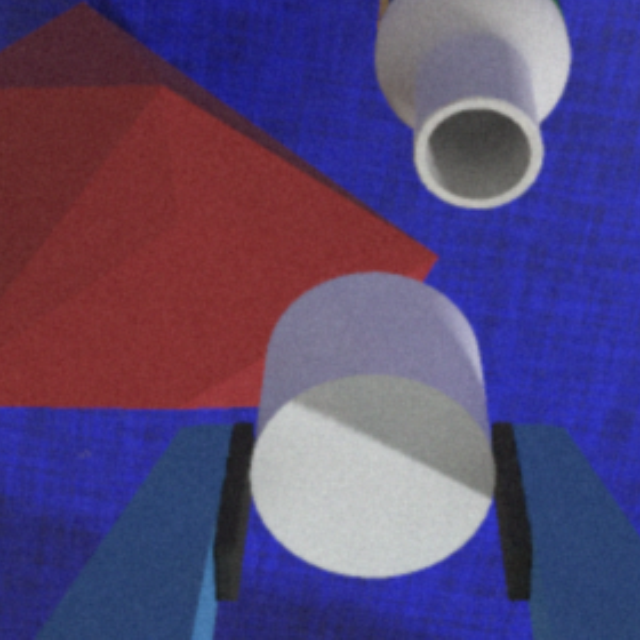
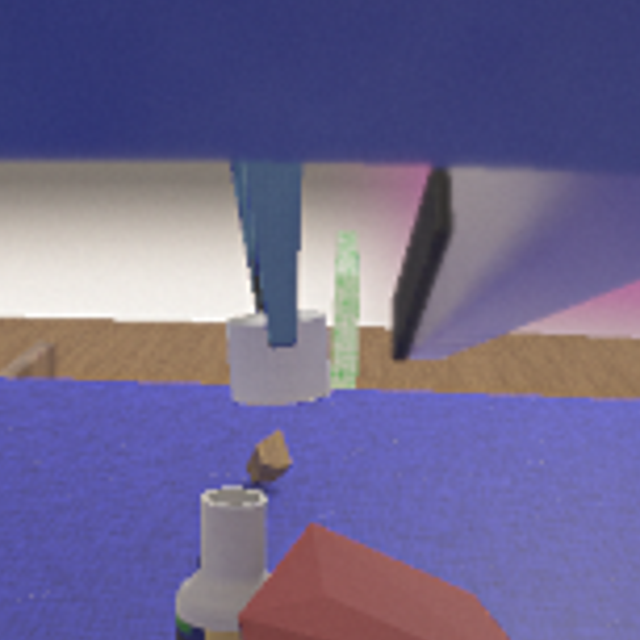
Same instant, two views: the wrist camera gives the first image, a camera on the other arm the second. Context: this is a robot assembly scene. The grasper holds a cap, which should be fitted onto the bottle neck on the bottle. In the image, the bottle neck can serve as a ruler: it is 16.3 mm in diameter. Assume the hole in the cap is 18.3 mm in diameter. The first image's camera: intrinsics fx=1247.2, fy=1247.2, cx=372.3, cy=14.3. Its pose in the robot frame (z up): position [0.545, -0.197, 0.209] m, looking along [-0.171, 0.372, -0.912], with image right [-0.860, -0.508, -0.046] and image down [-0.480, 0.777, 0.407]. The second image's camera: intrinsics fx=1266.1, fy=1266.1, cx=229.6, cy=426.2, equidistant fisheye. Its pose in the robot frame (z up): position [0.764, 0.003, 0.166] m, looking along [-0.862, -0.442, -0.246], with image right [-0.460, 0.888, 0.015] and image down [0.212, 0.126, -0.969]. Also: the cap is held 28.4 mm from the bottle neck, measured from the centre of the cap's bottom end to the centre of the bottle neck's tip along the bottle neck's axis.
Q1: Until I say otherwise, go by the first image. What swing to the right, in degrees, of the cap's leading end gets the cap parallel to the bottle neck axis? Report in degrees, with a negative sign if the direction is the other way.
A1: 3
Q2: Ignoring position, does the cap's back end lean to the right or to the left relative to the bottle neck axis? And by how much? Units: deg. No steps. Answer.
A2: 3 degrees right
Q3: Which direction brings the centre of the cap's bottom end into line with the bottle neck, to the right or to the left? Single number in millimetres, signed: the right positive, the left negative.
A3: 12.1
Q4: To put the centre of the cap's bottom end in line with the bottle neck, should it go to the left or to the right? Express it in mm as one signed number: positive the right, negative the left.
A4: 12.1
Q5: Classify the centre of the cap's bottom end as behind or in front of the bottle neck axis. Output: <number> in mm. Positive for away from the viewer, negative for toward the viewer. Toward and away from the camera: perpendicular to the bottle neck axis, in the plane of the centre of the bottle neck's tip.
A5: 9.9
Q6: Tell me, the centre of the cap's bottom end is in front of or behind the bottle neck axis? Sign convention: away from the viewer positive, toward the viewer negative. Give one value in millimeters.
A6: 9.9
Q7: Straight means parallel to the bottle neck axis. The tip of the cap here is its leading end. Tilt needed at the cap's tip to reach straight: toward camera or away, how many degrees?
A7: Toward, 5°
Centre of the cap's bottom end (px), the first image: [372, 364]
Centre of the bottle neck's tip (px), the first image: [477, 154]
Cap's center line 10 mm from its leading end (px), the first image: [372, 422]
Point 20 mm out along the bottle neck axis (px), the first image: [483, 246]
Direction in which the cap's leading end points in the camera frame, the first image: [0.00, -0.32, 0.95]
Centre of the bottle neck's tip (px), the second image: [233, 497]
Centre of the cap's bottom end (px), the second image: [281, 395]
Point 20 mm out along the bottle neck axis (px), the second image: [235, 418]
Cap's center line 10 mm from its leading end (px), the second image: [278, 353]
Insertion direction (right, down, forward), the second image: [-0.02, 0.97, 0.25]
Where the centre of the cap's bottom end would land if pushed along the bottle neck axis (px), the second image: [278, 512]
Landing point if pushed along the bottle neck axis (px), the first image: [382, 219]
